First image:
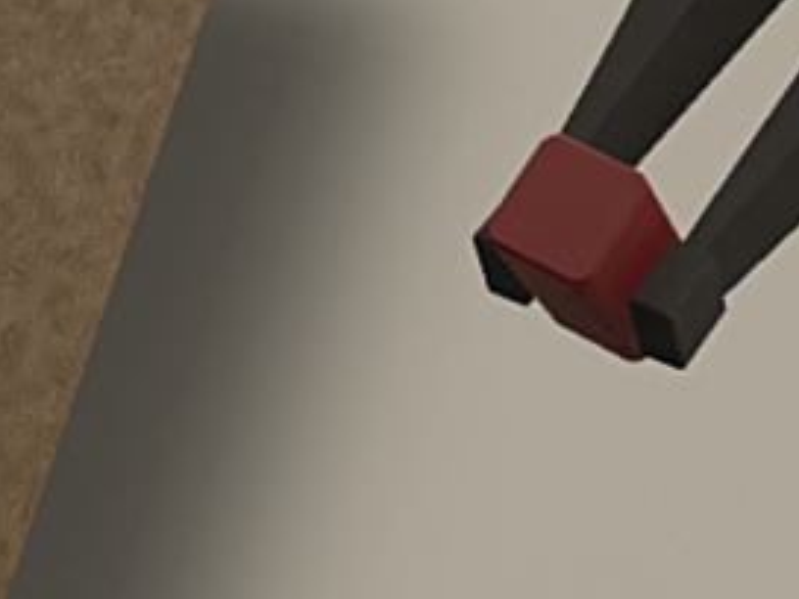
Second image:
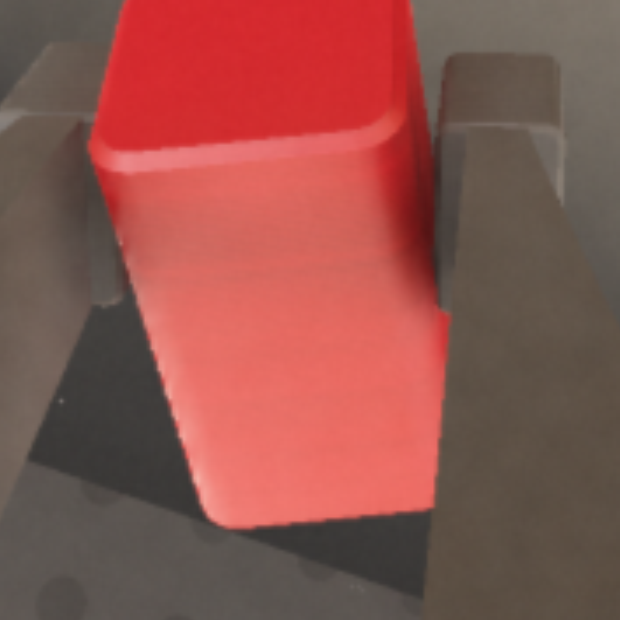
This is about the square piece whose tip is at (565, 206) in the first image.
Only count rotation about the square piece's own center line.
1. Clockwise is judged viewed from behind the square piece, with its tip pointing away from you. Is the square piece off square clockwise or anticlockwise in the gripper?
Anticlockwise

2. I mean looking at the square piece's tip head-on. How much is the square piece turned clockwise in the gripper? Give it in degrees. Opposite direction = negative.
4

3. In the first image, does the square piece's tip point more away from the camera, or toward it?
Toward
